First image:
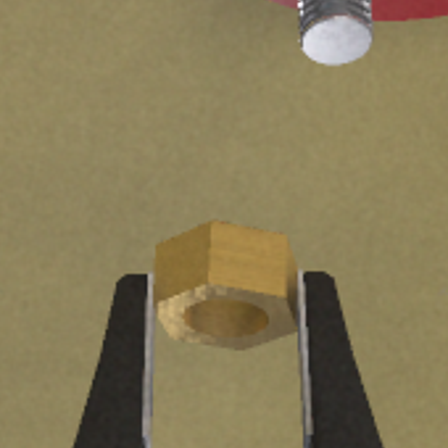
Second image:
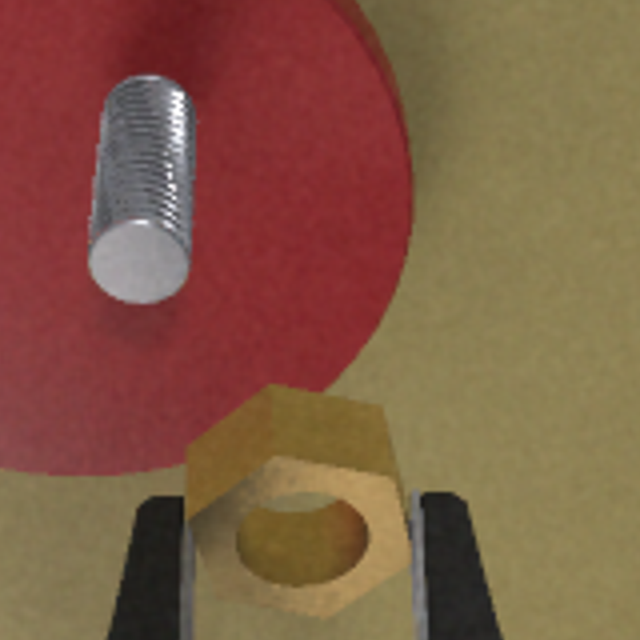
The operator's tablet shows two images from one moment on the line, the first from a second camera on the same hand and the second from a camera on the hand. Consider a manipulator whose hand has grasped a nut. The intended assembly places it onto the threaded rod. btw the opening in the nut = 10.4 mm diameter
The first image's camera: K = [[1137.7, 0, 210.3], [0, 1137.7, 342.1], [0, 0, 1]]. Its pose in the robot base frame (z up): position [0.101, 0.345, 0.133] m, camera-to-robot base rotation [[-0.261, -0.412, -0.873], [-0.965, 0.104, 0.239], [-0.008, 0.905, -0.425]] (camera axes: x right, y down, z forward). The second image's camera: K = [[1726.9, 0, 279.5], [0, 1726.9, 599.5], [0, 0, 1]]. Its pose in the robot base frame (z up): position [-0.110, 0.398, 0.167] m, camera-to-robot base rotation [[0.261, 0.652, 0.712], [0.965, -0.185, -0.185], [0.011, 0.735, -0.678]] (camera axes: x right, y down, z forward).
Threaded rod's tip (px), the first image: (336, 42)
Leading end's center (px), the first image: (228, 256)
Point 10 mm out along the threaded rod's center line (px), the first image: (339, 104)
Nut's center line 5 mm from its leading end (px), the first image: (227, 293)
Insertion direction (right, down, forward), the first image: [0.01, -0.91, 0.42]
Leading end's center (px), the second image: (296, 466)
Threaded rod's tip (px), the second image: (139, 264)
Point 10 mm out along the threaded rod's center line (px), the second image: (134, 331)
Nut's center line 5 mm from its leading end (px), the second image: (299, 509)
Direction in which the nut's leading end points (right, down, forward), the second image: [-0.05, -0.73, 0.68]
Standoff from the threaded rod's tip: 31.0 mm
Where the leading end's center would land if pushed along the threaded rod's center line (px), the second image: (290, 238)
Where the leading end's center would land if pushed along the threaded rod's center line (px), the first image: (228, 55)
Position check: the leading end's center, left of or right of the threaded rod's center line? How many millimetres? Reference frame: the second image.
14.1 mm right
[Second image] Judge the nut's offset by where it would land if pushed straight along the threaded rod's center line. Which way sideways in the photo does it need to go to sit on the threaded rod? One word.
left
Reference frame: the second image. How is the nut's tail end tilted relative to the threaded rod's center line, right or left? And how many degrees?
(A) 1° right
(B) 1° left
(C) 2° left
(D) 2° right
D
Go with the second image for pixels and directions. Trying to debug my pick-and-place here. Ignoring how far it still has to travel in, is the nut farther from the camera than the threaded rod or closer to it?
Closer
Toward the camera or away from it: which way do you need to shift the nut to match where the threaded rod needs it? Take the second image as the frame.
Away
